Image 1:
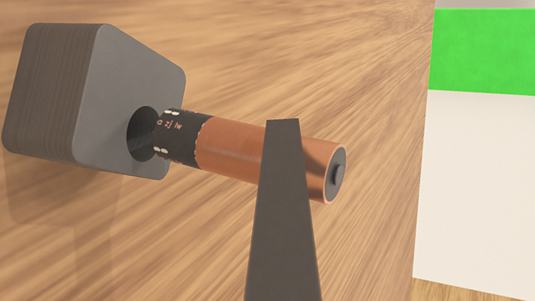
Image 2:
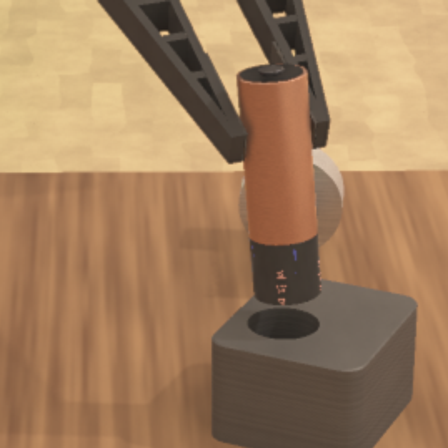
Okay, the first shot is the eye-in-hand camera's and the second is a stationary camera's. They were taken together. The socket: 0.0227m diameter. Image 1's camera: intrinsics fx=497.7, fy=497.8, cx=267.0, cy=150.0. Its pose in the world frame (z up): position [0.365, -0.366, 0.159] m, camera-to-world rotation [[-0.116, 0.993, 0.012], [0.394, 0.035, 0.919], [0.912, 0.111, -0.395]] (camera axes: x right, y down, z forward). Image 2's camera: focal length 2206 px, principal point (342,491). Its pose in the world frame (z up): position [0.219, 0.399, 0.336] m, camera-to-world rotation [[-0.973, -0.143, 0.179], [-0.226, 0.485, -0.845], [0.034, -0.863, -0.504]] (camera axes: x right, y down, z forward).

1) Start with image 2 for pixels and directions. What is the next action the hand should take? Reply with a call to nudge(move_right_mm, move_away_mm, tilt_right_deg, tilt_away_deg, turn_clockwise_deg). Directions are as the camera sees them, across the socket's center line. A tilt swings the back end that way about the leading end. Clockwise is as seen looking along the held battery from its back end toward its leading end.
nudge(-1.1, 1.4, 5, -3, 0)
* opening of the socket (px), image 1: (145,134)
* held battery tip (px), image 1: (169,133)
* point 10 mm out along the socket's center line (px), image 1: (165,136)
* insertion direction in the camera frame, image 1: [-0.91, -0.11, 0.39]
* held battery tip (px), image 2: (287,293)
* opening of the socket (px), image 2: (283,323)
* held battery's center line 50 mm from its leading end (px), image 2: (276,137)
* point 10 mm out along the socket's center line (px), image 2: (284,294)
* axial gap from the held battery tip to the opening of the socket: 1.10 cm
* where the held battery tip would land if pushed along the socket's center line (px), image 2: (286,325)
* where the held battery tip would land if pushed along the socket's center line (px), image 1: (147,130)
